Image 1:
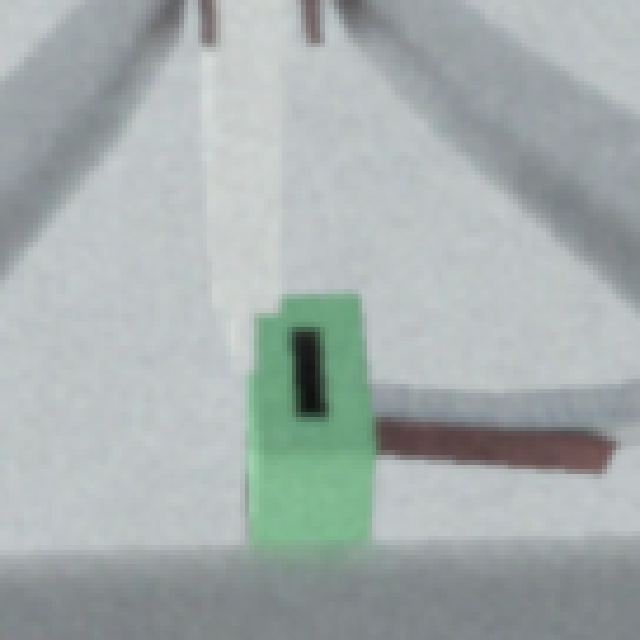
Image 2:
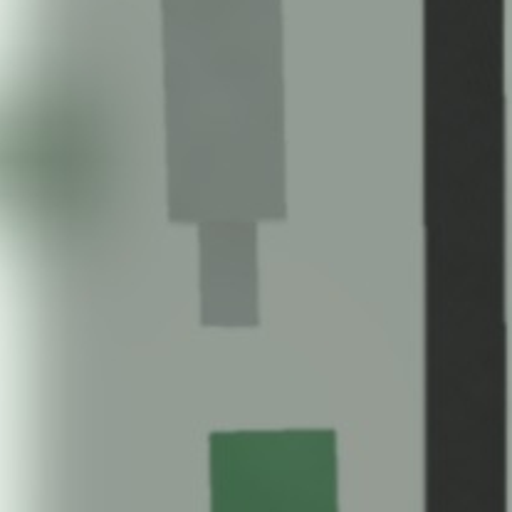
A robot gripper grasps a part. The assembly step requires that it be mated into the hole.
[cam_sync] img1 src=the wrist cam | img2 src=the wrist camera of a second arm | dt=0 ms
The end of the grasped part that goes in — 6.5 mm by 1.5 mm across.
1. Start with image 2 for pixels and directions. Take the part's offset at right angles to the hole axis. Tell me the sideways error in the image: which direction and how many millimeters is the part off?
Left, 4.2 mm
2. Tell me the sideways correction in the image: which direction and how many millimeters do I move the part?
Right, 4.2 mm
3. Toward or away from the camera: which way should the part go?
Toward the camera
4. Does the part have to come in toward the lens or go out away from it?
in
